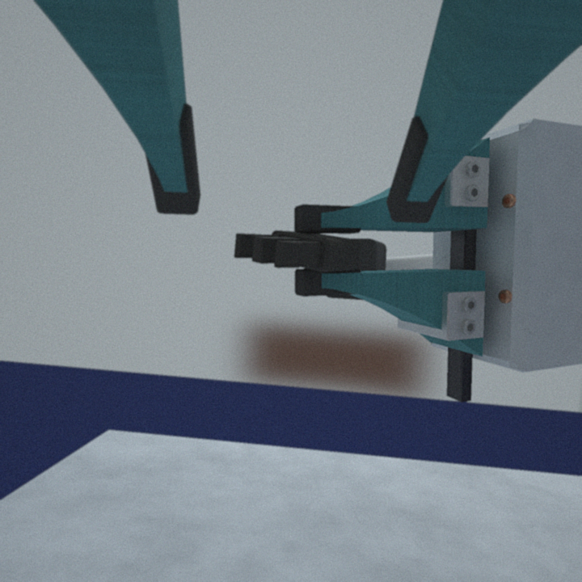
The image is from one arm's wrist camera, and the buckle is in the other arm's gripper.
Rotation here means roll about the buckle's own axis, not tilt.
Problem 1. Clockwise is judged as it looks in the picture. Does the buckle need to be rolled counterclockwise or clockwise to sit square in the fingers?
Counterclockwise
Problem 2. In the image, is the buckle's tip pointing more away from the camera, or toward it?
Toward
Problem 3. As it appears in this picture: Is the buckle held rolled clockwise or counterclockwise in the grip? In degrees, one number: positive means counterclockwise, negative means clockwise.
-9
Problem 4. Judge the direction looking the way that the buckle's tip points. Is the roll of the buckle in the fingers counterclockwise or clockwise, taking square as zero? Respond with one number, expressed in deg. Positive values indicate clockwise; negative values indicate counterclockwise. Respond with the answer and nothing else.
-9
